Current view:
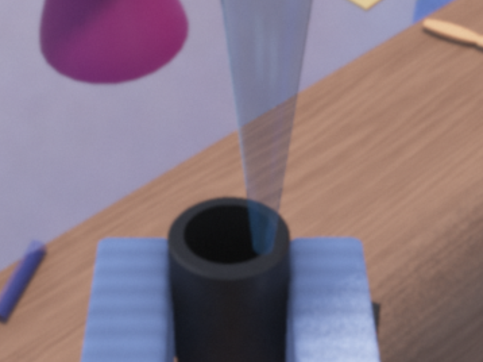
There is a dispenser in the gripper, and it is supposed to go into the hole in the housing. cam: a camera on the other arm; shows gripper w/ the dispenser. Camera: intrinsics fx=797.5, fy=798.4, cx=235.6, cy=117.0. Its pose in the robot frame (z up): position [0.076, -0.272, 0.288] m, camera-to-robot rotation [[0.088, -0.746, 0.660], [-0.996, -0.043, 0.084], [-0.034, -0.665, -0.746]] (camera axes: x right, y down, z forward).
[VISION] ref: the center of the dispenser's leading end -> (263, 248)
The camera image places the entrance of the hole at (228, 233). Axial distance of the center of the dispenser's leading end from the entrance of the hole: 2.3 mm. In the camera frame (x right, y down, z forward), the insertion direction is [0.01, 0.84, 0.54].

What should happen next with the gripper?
Move the dispenser 0.4 cm to the left and 0.5 cm away from the viewer. Then guide it straight in.
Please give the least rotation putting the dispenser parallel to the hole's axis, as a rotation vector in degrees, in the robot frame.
[0, 0, 0]
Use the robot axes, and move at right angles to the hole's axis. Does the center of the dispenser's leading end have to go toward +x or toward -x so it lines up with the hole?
+x
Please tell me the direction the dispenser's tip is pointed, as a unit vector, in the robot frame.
[-0.27, 0.00, -0.96]
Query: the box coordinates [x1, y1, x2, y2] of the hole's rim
[183, 204, 274, 264]
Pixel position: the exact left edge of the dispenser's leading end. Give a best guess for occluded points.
(254, 248)
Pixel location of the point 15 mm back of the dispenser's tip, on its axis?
(264, 137)
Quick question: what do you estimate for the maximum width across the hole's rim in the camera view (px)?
91
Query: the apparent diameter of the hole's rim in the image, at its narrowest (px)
60
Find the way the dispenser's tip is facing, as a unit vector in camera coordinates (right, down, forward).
[0.01, 0.84, 0.54]
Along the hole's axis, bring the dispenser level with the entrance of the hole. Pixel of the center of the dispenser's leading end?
(263, 264)
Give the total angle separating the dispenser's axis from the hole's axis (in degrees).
0
